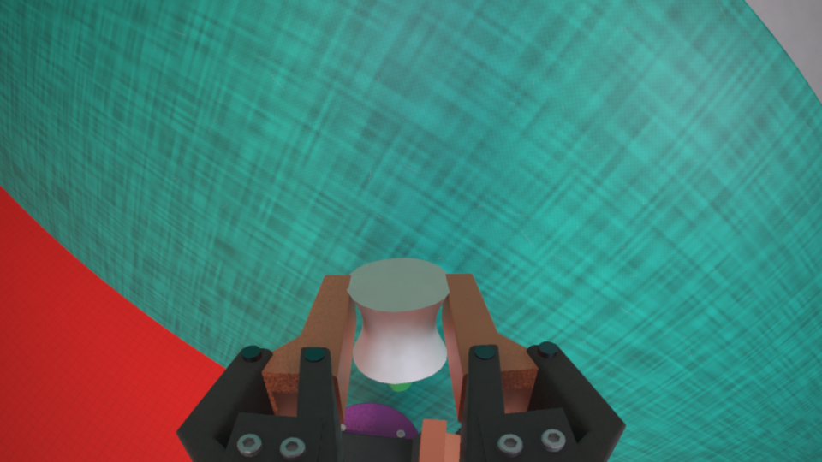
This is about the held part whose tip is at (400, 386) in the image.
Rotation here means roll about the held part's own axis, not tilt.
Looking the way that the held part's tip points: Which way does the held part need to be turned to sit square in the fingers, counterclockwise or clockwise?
Clockwise
